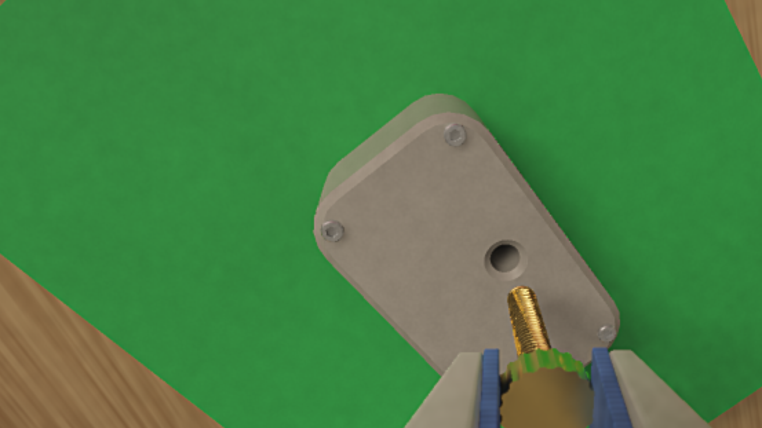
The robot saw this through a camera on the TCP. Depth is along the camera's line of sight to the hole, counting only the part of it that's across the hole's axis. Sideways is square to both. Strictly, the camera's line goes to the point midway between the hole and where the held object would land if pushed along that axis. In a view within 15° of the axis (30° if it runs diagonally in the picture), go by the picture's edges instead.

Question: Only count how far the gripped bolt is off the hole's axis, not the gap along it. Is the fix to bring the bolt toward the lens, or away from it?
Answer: Toward the lens, 4 mm.
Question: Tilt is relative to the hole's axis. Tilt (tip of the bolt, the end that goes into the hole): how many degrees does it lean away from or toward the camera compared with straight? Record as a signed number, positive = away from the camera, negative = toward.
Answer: 2°
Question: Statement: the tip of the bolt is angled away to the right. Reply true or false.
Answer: true
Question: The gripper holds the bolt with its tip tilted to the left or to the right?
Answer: The tip is tilted to the right.
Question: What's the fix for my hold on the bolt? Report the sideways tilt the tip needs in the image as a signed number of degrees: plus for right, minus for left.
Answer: -4°
